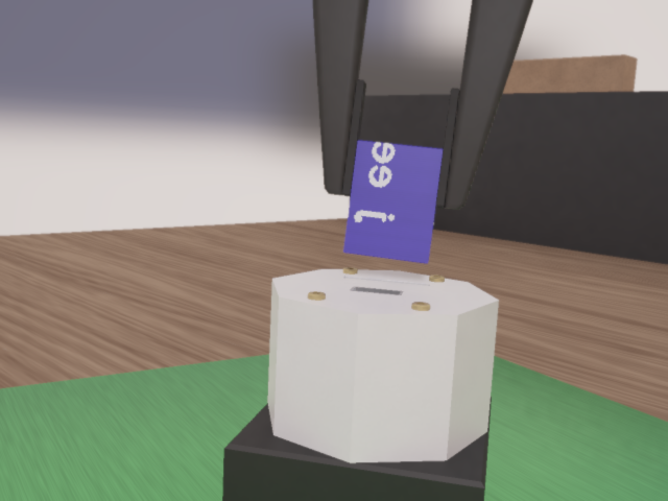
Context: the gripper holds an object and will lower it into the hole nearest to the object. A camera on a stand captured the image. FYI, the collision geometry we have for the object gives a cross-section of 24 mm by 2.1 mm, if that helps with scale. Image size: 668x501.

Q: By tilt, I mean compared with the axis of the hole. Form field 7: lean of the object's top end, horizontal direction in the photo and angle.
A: Right, 4°
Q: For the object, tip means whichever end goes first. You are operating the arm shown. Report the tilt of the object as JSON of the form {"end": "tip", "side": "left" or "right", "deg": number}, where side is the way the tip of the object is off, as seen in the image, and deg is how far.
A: {"end": "tip", "side": "left", "deg": 4}
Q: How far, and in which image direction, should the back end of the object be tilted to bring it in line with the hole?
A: 4° to the left
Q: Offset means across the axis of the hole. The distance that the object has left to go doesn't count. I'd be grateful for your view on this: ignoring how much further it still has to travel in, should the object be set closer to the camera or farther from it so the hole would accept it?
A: farther
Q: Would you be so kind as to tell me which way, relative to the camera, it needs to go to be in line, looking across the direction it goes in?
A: Away from the camera
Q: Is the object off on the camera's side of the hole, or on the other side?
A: the camera's side
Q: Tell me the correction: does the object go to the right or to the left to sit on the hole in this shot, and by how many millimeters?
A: To the right, 0.7 millimeters
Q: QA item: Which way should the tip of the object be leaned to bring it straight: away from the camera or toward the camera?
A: The tip should be leaned 7° away from the camera.
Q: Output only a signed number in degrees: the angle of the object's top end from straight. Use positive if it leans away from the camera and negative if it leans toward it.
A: 7
